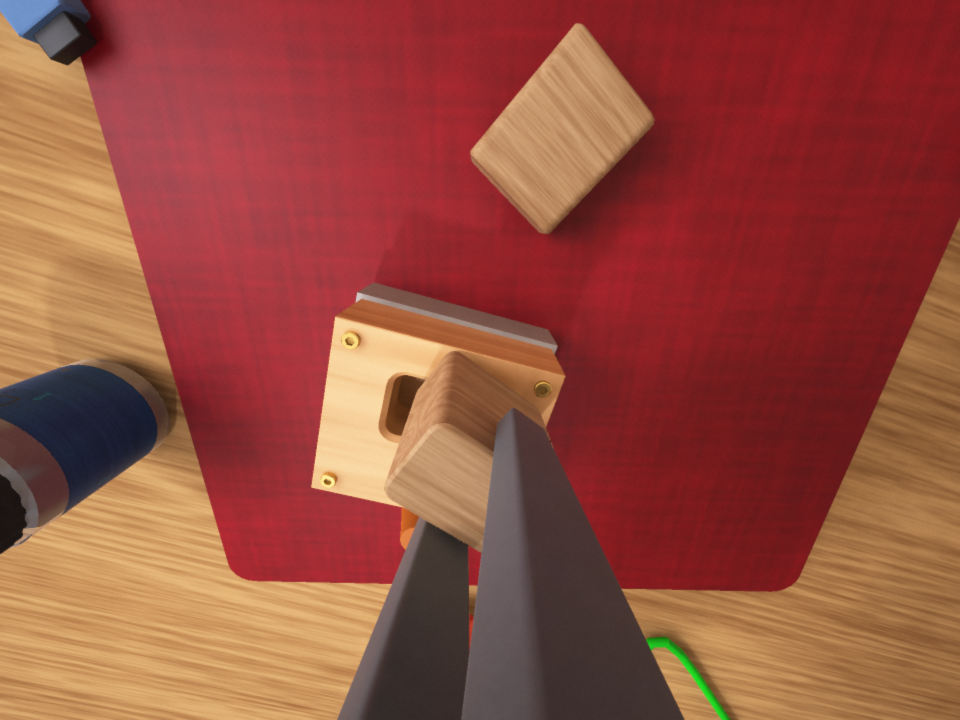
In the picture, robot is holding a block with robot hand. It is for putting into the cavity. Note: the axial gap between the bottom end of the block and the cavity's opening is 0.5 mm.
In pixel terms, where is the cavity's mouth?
[445, 419]
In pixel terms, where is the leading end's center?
[479, 405]
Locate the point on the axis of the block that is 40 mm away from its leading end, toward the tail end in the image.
[482, 491]
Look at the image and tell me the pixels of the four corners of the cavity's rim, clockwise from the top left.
[394, 374], [512, 403], [492, 460], [381, 434]
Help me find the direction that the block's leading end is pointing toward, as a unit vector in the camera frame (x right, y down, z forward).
[-0.02, -0.33, 0.94]
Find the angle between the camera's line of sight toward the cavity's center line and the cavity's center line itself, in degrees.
30.3°
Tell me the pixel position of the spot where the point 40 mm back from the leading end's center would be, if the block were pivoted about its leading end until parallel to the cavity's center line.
[477, 496]
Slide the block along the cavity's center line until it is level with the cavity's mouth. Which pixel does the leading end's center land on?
[479, 404]
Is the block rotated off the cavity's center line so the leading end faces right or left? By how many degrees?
left, 1.1°
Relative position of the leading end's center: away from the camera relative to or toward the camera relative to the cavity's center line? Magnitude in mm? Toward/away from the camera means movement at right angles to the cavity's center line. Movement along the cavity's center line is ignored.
toward, 6.5 mm
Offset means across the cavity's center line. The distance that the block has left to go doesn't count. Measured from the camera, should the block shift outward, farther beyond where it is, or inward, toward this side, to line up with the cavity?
Outward
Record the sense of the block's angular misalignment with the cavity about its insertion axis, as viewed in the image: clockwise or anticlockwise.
clockwise
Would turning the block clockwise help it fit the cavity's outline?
No.
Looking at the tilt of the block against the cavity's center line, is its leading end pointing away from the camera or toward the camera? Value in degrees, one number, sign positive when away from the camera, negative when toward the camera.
1.9
